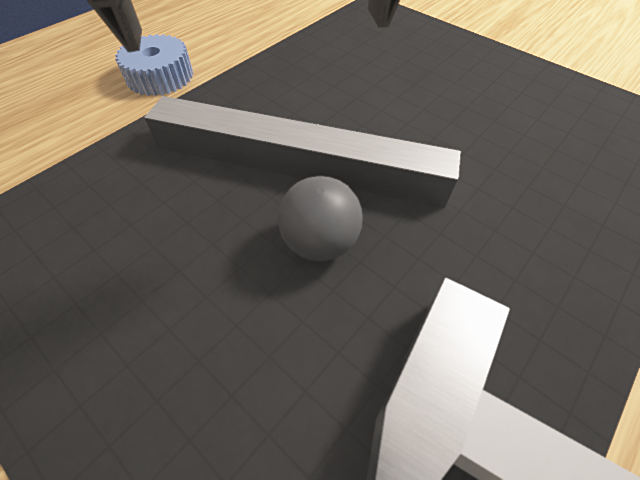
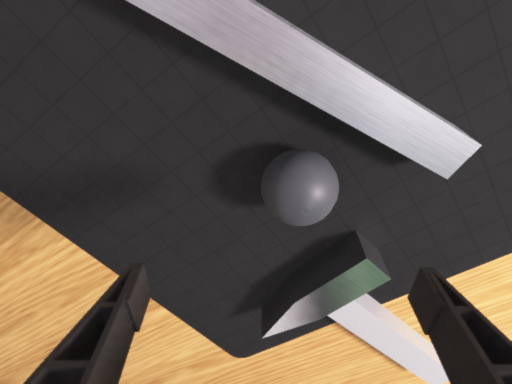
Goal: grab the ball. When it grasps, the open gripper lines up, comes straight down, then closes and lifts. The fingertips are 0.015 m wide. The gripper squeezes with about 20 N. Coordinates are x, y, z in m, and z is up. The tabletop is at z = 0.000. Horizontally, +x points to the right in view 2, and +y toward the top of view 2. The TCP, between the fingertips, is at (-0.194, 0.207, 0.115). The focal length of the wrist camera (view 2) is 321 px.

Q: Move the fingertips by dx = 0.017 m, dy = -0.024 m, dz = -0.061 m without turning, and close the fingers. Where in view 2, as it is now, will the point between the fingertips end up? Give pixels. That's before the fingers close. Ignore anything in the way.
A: (303, 220)

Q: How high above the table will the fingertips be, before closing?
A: 0.054 m

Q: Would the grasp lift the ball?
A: No.
